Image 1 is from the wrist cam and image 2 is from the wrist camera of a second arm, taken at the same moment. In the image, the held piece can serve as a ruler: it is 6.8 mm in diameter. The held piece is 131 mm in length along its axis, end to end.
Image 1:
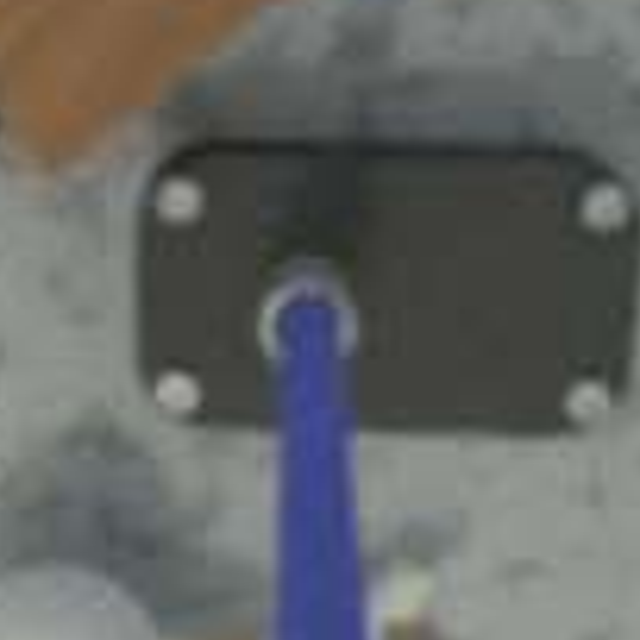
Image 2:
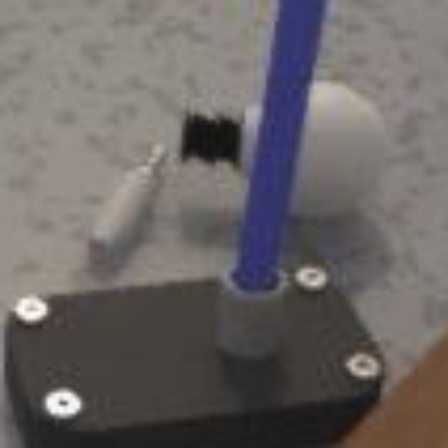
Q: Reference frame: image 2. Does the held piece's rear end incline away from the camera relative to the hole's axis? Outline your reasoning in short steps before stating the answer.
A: Tip at [255, 277]
30 mm back along its center line: [281, 125]
If it were straight, that would be at [277, 121]
The difference has a component of 3.8 px toward the camera
At about 3.33 px/mm, that's 3.8 / 3.33 = 1.1 mm
Its rear end leans asin(1.1 / 30) = 2° that way, so its tip points away from the camera
=> No

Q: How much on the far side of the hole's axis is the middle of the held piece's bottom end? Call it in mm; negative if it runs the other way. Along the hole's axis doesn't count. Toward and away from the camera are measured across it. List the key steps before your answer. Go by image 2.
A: Image 2: tip at [255, 277], hole at [255, 277]
Image 1: tip at [310, 327], hole at [307, 327]
Let g be the gap along the axis, d the offset away from image 2's camera, and s the offset to the right in image 2
s ≈ -0.2 mm
In image 2 it looks 0.1 mm out along the axis: 0.81 g + 0.59 d = 0.1
In image 1 it looks 0.0 mm out along the axis: 0.28 g + 0.85 d - 0.45 s = 0.0
Solving: g = 0.3 mm, d = -0.2 mm
=> -0.2

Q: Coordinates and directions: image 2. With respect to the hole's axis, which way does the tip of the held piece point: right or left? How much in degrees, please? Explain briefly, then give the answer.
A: Tip at [255, 277]
30 mm back along its center line: [281, 125]
If it were straight, that would be at [277, 121]
The difference has a component of 4.2 px right
At about 6.54 px/mm, that's 4.2 / 6.54 = 0.6 mm
Its rear end leans asin(0.6 / 30) = 1° that way, so its tip points left
=> Left, 1°
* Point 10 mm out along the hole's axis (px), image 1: [308, 351]
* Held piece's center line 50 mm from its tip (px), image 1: [315, 453]
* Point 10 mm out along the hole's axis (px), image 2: [263, 228]
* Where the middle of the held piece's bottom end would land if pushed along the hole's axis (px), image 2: [254, 278]
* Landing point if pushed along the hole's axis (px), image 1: [310, 326]
